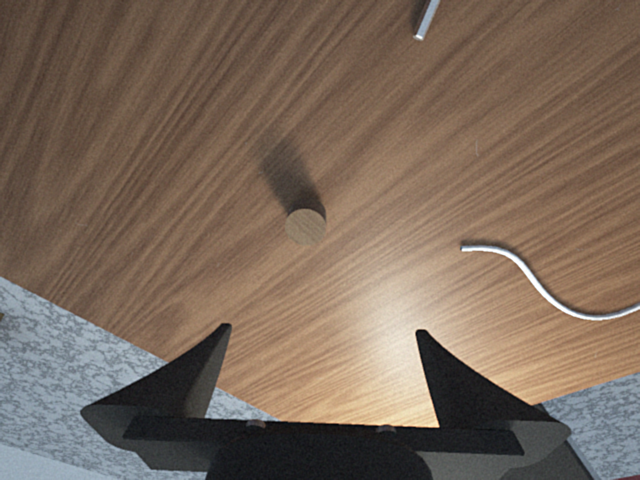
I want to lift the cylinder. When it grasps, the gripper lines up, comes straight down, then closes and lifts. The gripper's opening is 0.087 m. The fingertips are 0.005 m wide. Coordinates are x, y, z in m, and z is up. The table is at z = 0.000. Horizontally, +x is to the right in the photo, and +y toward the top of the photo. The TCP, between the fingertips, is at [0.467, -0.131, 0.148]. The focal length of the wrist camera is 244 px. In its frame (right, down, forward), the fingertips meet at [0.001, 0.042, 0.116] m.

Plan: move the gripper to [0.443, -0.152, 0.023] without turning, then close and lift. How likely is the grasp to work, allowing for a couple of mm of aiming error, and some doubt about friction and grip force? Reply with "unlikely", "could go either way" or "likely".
could go either way
